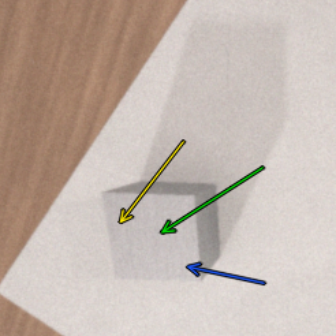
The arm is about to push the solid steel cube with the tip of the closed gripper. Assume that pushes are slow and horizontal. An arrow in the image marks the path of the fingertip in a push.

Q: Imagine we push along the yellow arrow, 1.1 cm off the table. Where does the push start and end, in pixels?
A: From (183, 141) to (120, 221)

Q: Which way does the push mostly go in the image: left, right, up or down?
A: down

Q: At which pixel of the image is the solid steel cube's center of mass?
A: (168, 228)

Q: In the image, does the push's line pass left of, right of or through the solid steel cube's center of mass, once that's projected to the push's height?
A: Left of it

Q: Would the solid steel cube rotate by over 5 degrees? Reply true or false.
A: true
